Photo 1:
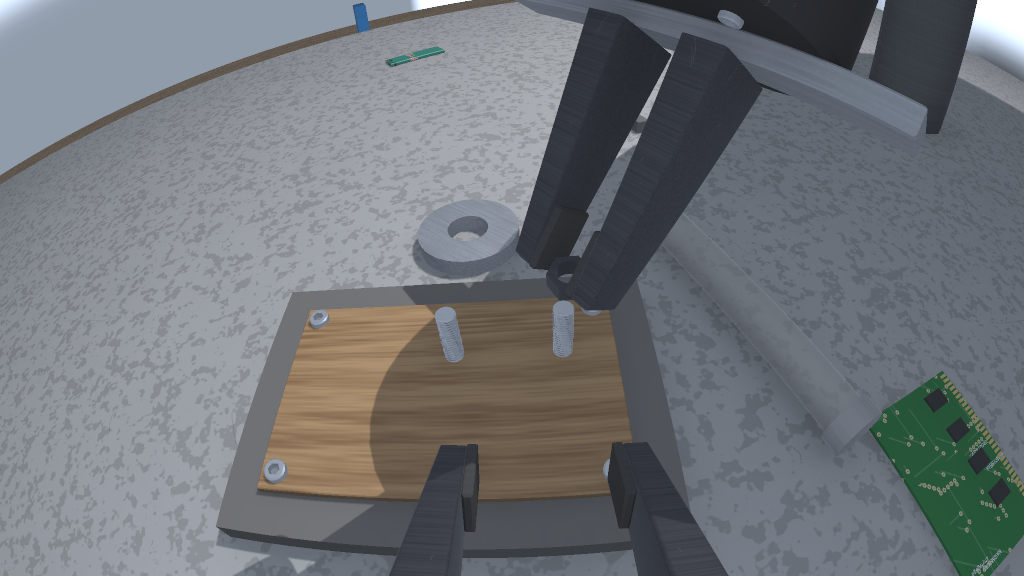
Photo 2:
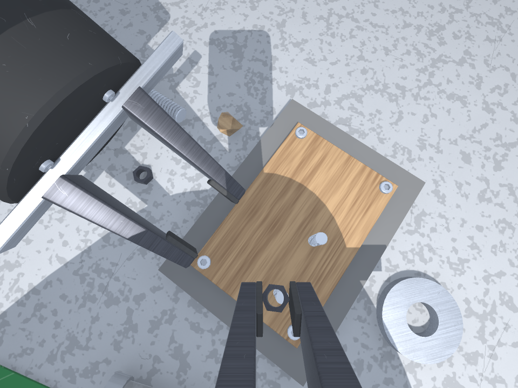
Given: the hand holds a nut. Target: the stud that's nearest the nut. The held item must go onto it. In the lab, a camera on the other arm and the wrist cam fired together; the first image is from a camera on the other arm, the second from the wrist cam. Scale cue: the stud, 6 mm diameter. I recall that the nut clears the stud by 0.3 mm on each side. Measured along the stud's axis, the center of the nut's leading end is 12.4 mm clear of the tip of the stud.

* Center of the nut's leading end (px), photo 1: [569, 284]
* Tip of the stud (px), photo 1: [563, 307]
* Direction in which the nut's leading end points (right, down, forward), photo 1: [0.09, 0.58, 0.81]
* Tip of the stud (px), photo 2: [282, 297]
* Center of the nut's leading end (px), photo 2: [275, 297]
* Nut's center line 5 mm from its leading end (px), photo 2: [275, 297]
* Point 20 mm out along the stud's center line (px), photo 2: [287, 305]
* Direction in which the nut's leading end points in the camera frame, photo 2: [0.12, 0.36, 0.93]
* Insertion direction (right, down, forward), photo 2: [0.00, 0.24, 0.97]
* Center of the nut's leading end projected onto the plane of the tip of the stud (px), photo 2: [274, 294]
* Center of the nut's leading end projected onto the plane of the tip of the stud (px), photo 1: [568, 318]
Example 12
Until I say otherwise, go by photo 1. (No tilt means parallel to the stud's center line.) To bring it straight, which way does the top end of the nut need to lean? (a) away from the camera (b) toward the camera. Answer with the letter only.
a
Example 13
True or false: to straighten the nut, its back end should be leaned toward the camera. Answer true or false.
false
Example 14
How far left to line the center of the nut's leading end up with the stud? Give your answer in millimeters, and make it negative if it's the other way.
1
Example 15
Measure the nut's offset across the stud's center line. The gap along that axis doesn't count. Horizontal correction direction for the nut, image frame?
left
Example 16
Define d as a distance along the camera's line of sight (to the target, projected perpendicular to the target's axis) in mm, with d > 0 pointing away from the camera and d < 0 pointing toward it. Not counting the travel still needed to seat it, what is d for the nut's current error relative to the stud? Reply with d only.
-4
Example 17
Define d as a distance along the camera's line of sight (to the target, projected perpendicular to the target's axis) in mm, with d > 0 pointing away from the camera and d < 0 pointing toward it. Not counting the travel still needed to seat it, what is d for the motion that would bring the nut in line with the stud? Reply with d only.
4
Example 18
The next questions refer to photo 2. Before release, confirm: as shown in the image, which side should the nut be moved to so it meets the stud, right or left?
Right
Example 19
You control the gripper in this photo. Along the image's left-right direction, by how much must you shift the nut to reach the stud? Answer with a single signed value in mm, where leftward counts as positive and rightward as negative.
-4 mm
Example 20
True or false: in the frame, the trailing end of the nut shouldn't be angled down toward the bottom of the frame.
False
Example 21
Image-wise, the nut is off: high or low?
High
